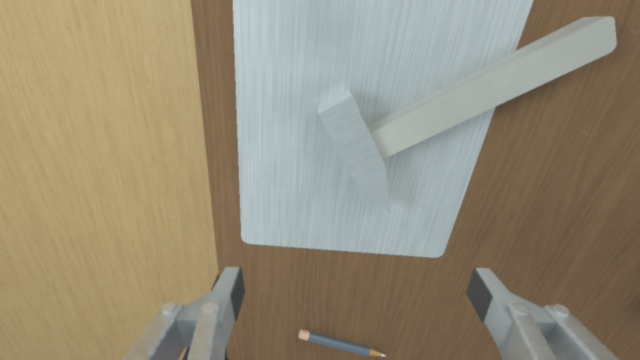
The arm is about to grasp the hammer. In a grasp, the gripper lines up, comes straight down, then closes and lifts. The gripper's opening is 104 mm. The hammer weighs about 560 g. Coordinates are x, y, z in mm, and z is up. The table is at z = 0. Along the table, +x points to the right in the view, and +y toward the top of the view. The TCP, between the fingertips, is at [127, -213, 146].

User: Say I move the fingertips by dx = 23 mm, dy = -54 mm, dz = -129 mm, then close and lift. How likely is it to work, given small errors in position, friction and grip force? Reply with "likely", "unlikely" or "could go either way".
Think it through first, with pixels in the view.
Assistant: Open fingertips: [307, 218] and [420, 219]
Their height above the table: 17 mm
Way in: clear.
Between the pads: nothing. They close 4 mm to the side of it.
Answer: unlikely
